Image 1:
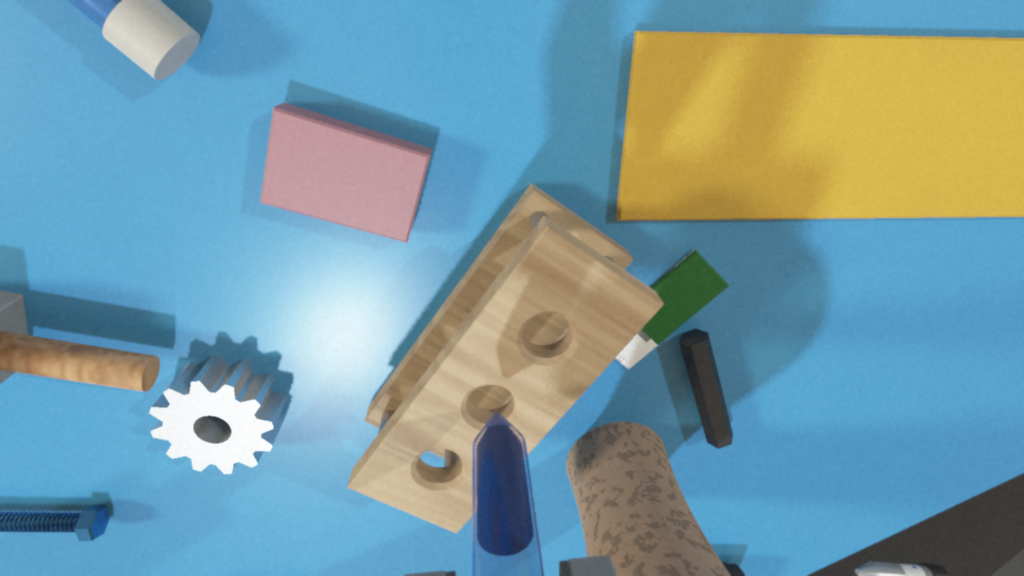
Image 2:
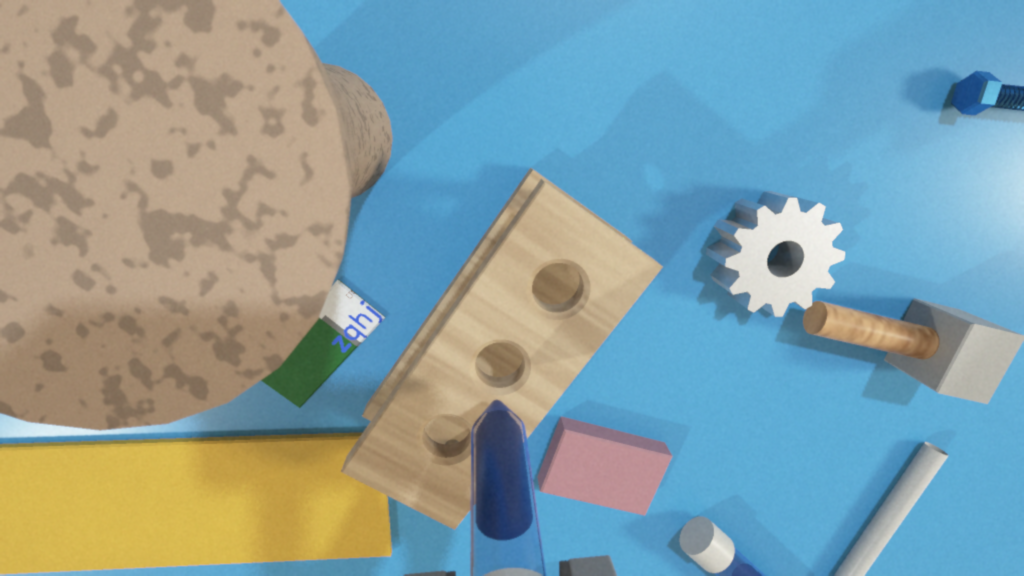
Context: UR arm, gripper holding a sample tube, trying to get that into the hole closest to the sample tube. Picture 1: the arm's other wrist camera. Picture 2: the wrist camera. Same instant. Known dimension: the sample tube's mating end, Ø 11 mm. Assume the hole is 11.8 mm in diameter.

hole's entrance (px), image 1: (490, 408)
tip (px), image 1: (497, 418)
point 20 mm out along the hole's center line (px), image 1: (494, 470)
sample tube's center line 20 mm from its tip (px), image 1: (501, 482)
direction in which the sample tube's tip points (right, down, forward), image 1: [-0.07, -0.37, 0.92]
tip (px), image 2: (496, 405)
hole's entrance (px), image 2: (500, 367)
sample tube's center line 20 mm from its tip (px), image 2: (500, 467)
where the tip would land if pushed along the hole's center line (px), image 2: (495, 385)
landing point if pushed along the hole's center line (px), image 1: (495, 393)
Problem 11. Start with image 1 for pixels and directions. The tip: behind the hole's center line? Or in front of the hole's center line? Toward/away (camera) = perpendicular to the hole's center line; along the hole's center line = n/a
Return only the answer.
in front
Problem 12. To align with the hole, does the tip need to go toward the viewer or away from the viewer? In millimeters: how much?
4.3 mm away
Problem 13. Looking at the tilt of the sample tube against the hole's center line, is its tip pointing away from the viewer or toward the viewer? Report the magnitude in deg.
4° away
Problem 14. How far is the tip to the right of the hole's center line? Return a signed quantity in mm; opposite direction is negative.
1.4
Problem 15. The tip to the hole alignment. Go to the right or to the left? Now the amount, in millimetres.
1.4 mm left
